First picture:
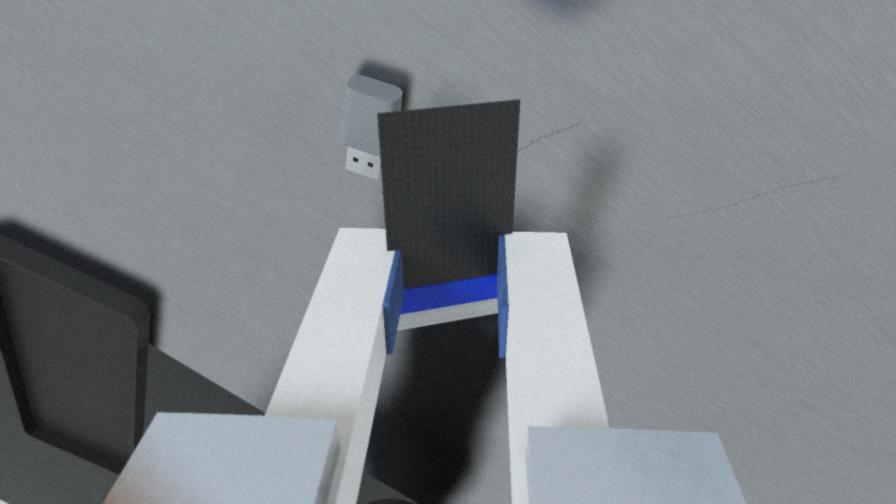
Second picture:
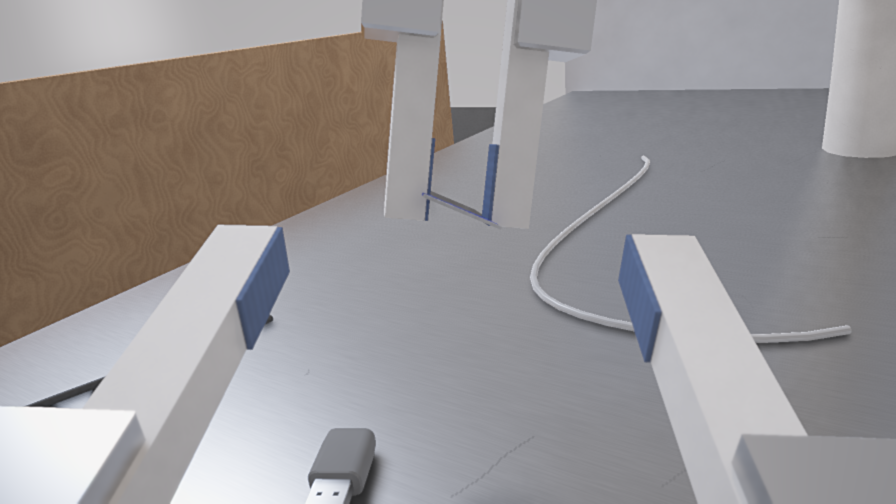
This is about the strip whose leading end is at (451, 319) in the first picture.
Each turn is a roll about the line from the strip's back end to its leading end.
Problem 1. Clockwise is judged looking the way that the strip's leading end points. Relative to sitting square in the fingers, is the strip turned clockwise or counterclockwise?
Counterclockwise
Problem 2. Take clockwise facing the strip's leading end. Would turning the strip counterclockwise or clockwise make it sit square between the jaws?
Counterclockwise
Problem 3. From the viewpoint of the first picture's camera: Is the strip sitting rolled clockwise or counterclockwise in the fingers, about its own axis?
Counterclockwise
